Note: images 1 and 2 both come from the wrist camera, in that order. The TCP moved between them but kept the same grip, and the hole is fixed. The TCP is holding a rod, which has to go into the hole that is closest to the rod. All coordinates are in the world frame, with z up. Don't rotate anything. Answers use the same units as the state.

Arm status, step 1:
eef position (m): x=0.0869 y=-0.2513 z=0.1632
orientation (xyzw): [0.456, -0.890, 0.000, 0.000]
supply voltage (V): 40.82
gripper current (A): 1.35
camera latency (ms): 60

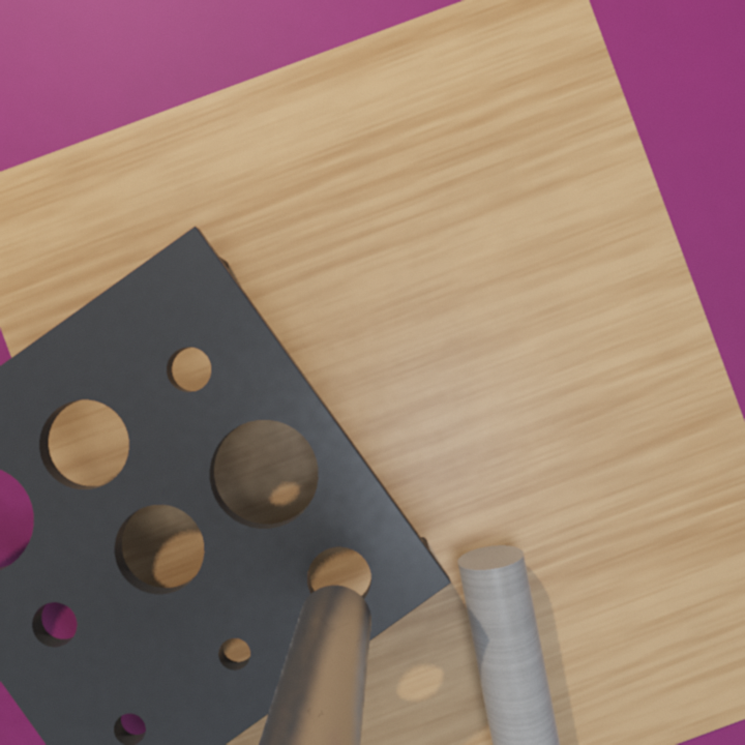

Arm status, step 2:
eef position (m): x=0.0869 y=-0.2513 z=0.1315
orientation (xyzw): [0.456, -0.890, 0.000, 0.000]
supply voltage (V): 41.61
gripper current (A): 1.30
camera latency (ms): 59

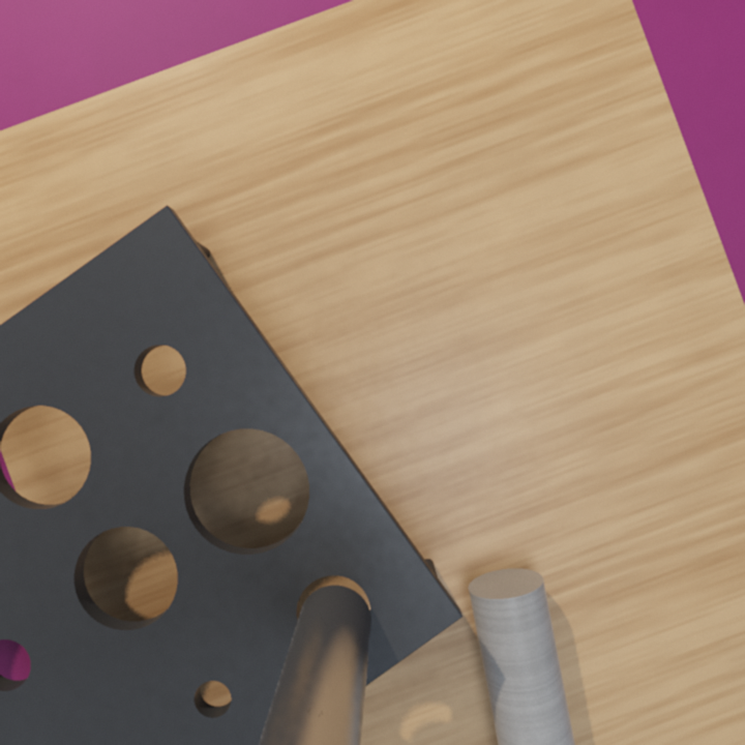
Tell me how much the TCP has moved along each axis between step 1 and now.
x=0.0000 y=0.0000 z=-0.0317
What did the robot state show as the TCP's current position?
x=0.0869 y=-0.2513 z=0.1315
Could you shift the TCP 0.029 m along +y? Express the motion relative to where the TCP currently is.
x=0.0000 y=0.0290 z=0.0000
